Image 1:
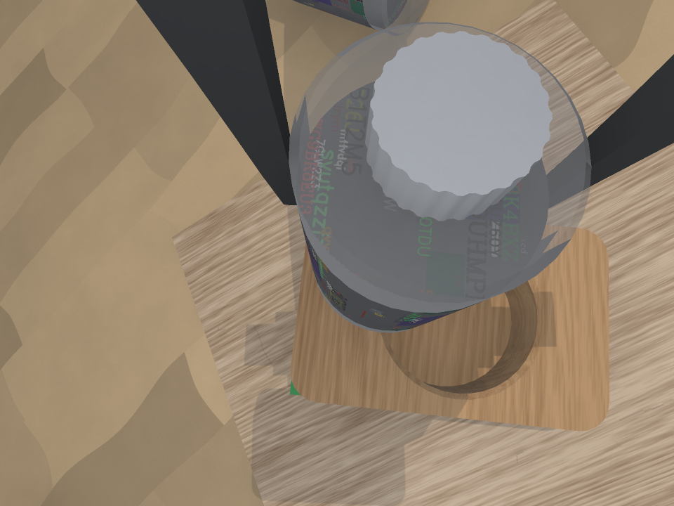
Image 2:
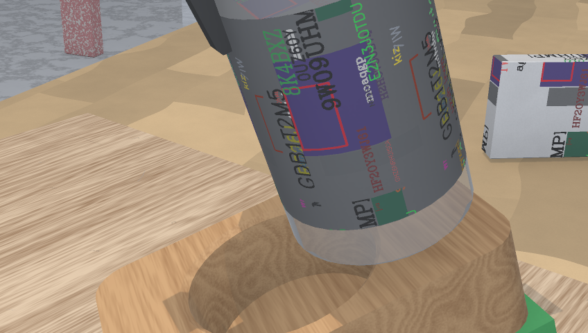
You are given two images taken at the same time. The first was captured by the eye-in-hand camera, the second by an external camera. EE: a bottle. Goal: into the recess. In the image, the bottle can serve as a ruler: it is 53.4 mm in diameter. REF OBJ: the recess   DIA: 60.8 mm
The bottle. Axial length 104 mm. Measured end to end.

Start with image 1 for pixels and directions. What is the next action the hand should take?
Tilt the bottle's rear end 2 degrees down in the image, pivoting on its leading end. Move the bottle 30.5 mm right and 18.8 mm down in the image. Then push it straight in.
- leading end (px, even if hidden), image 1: (385,259)
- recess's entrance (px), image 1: (461,313)
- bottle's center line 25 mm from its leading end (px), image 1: (393,243)
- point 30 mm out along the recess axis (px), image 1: (485,307)
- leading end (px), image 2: (381,208)
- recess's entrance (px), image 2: (278,263)
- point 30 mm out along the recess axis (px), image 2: (247,184)
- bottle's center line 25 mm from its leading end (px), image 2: (361,136)
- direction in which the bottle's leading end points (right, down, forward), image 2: [0.29, 0.81, 0.51]
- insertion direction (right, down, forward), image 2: [0.29, 0.83, 0.47]
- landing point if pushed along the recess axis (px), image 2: (392,242)
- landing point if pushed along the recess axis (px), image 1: (382,265)
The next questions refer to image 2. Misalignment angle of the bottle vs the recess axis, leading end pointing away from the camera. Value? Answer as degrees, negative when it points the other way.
+2
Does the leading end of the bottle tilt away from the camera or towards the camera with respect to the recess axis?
away
